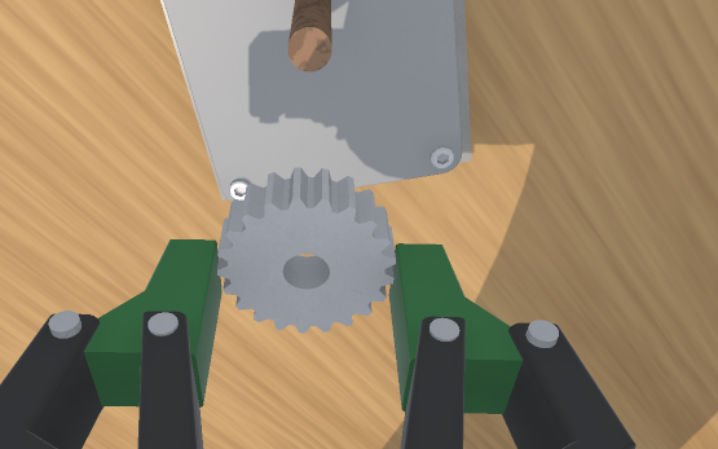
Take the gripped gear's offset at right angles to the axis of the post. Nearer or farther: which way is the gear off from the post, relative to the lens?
Farther
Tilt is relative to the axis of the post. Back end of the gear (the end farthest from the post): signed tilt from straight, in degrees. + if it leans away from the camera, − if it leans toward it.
5.7°
